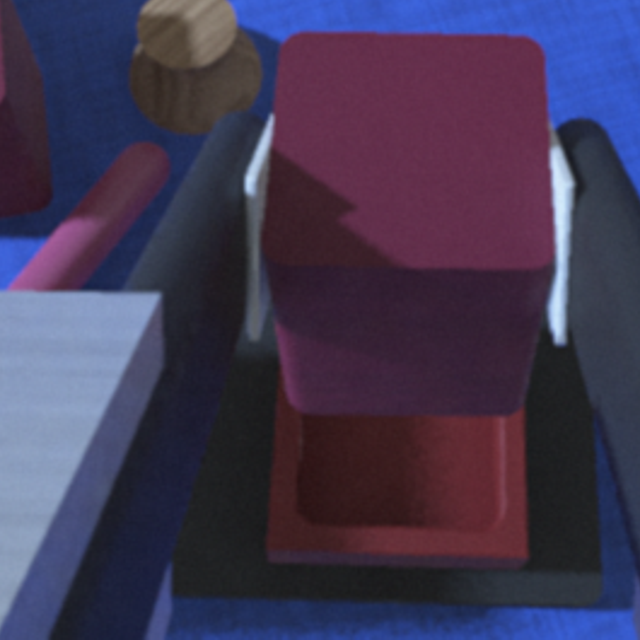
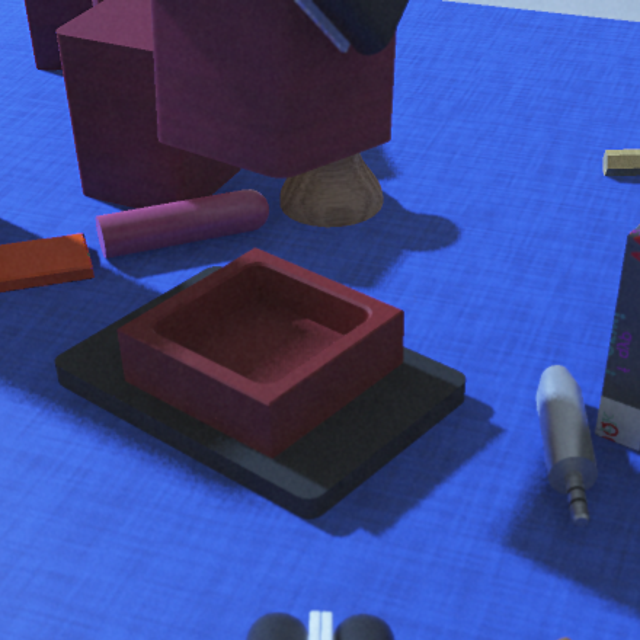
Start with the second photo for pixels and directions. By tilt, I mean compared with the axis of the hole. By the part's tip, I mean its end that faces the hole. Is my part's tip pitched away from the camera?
No.
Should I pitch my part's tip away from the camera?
Yes.
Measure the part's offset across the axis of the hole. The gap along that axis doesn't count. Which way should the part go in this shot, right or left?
It should go left.
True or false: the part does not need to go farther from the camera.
True
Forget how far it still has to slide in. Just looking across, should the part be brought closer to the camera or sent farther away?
closer
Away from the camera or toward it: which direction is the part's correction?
Toward the camera.
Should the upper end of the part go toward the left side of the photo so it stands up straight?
Yes
